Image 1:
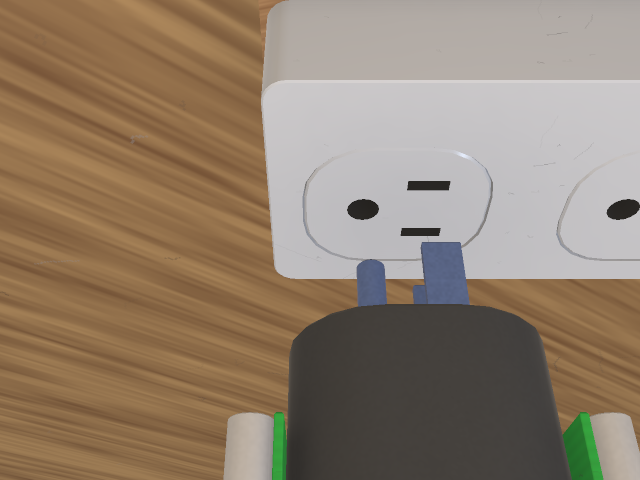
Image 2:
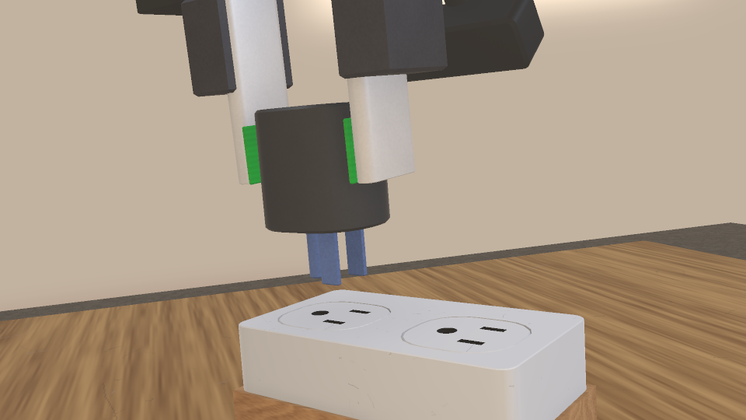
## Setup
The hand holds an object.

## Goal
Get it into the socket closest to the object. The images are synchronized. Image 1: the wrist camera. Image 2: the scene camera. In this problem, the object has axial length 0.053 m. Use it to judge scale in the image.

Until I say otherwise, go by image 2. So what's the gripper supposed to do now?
Move the object 1 mm away from the viewer. Then push it straight in.
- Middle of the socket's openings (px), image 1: x=395, y=209
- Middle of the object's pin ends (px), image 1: x=405, y=265
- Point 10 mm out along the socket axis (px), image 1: x=399, y=254
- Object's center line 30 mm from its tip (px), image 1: x=419, y=435
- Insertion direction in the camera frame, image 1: [0.00, -0.78, 0.62]
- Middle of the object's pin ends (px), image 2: x=332, y=278
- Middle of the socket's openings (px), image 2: x=334, y=315
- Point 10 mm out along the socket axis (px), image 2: x=332, y=283
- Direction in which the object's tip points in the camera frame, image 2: [0.08, 0.99, 0.13]
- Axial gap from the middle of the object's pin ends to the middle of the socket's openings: 12 mm
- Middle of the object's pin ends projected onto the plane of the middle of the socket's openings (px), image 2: x=334, y=315
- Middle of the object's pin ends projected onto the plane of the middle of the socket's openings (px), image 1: x=400, y=212
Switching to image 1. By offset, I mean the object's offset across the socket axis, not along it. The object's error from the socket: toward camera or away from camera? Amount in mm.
Away from camera, 1 mm.
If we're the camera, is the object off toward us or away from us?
away from us
